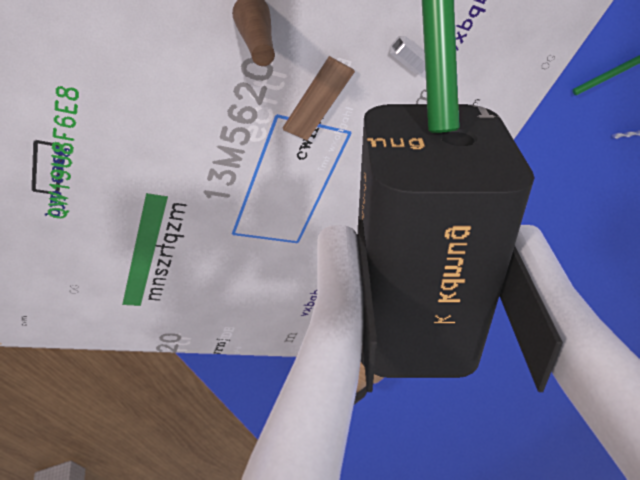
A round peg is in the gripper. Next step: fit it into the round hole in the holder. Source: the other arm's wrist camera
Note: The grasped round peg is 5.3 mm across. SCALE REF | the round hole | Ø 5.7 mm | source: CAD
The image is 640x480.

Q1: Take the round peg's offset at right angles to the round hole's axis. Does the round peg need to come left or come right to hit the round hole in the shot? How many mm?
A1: Right, 3 mm

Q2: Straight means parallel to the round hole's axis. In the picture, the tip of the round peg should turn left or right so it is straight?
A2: left

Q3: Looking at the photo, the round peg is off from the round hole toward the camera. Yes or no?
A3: Yes

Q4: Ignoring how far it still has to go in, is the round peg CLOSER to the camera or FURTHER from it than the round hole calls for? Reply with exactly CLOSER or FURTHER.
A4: CLOSER

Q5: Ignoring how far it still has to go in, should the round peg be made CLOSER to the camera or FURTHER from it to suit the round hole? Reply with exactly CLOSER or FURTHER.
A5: FURTHER

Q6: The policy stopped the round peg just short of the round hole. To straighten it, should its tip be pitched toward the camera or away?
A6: Its tip should be pitched away from the camera.

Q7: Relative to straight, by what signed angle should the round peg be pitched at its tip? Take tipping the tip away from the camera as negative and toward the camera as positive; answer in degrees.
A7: -23°
